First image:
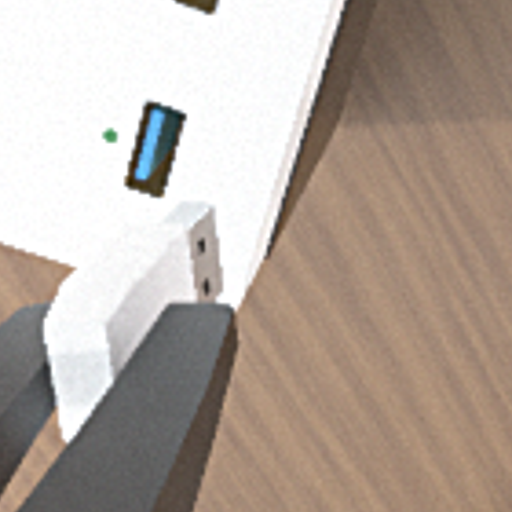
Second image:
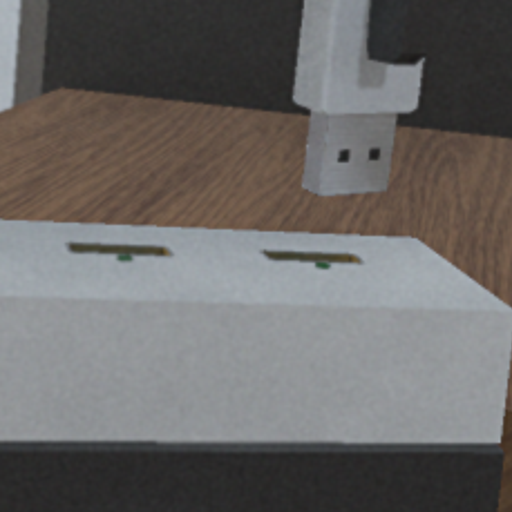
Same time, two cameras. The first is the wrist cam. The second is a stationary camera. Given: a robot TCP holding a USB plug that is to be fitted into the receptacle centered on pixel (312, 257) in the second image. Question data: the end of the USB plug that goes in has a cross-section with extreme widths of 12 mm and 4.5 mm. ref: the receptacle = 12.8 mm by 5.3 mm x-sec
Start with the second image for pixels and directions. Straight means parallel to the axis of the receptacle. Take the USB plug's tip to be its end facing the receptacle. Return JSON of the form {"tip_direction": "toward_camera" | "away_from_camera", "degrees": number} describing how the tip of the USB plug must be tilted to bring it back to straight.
{"tip_direction": "toward_camera", "degrees": 4.4}

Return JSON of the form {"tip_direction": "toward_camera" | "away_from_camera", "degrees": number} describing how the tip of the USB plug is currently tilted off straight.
{"tip_direction": "away_from_camera", "degrees": 4.4}

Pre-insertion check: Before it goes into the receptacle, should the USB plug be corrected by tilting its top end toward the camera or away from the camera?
Its top end should be tilted 4.4° away from the camera.

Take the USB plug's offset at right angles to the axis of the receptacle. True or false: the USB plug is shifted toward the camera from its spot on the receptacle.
False

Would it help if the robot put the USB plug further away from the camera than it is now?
No

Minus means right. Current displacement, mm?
-3.5 mm

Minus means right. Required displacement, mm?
3.5 mm

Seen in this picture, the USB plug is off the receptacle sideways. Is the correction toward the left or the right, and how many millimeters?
Toward the left, 3.5 mm
